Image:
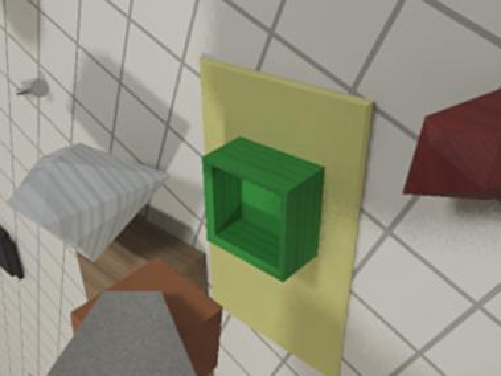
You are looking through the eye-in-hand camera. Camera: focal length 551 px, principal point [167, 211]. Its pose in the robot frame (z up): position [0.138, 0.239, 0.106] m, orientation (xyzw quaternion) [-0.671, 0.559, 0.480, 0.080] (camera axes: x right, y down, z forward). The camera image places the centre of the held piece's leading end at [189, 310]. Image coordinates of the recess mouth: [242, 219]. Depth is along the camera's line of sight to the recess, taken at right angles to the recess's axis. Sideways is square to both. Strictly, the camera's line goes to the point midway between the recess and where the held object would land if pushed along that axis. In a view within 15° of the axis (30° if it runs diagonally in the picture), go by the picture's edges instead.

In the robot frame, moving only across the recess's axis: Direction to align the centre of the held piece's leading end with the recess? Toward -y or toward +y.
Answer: +y
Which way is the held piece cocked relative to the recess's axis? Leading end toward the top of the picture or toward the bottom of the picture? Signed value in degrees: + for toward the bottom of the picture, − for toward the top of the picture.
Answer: 0
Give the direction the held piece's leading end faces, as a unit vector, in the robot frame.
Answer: [0.00, 0.00, -1.00]
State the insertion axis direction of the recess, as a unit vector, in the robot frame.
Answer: [0.00, 0.00, -1.00]
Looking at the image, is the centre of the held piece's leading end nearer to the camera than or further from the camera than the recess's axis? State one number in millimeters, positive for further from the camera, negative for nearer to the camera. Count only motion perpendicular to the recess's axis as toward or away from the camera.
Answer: -7
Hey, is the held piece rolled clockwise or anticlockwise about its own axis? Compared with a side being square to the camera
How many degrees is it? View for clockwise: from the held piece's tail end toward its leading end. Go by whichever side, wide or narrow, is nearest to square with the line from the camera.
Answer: anticlockwise, 31°
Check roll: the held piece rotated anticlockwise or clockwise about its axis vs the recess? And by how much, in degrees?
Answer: clockwise, 7°
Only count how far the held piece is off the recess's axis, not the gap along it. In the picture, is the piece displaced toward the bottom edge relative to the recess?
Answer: Yes
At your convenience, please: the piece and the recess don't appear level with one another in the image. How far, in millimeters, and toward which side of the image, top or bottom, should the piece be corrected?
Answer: Toward the top, 10 mm
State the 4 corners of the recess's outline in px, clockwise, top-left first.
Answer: [208, 167], [278, 197], [276, 271], [212, 237]
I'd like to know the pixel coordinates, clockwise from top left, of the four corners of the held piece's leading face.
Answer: [160, 258], [222, 306], [217, 362], [161, 314]
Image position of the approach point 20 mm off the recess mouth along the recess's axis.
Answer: [186, 255]
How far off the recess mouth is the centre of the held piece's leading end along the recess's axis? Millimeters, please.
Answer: 32 mm
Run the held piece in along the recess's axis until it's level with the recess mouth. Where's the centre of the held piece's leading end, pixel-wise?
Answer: [281, 243]
